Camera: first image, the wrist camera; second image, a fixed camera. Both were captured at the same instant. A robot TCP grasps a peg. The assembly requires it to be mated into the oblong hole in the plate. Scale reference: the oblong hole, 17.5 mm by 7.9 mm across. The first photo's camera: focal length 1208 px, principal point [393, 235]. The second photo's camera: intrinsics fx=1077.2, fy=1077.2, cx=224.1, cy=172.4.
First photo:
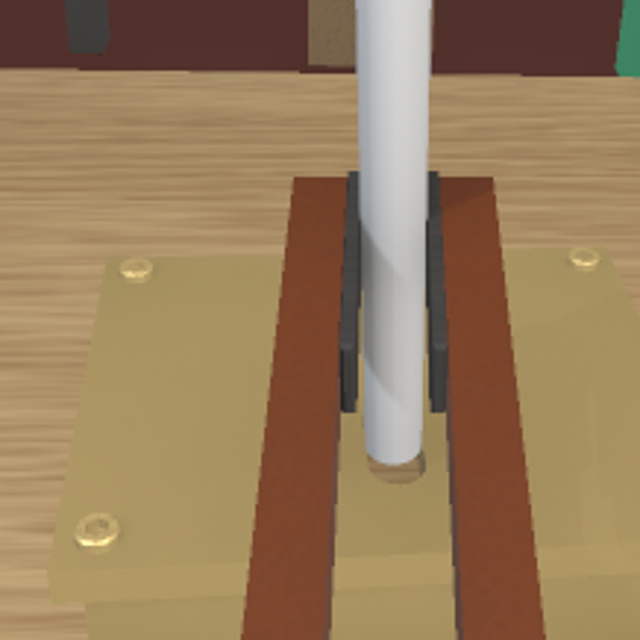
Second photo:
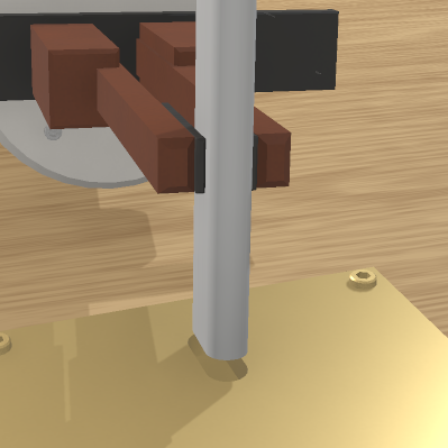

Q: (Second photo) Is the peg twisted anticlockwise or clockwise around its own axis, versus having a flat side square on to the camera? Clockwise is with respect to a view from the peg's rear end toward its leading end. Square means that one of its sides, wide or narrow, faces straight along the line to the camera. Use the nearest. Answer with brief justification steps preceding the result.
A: Across its leading end, its midline runs from [199, 342] to [239, 338]
Square to the camera, that would run from [198, 339] to [240, 340]
So it's rolled about 15° anticlockwise
Answer: anticlockwise

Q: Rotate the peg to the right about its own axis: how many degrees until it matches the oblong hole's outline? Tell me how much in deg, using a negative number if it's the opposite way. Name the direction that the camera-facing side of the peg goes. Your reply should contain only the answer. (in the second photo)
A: 6

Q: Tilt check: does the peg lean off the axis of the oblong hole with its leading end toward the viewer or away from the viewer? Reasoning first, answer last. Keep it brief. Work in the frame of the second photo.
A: Leading end at [219, 340]
50 mm back along its center line: [224, 72]
If it were straight, that would be at [224, 83]
The difference has a component of 13.4 px away from the viewer
At about 1.88 px/mm, that's 13.4 / 1.88 = 7.1 mm
Its rear end leans asin(7.1 / 50) = 8° that way, so its leading end points toward the viewer
Answer: toward
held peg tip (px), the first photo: [393, 416]
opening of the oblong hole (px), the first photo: [393, 442]
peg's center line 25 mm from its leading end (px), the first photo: [393, 277]
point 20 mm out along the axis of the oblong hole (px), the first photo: [398, 322]
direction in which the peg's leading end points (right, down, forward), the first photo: [0.00, 0.79, 0.61]
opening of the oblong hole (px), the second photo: [217, 355]
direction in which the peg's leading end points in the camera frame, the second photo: [-0.02, 0.96, 0.27]
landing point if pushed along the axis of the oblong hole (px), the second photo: [219, 357]
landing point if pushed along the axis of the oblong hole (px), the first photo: [392, 438]

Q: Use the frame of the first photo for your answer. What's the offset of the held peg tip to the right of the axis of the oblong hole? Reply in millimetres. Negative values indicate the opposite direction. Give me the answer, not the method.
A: -0.2
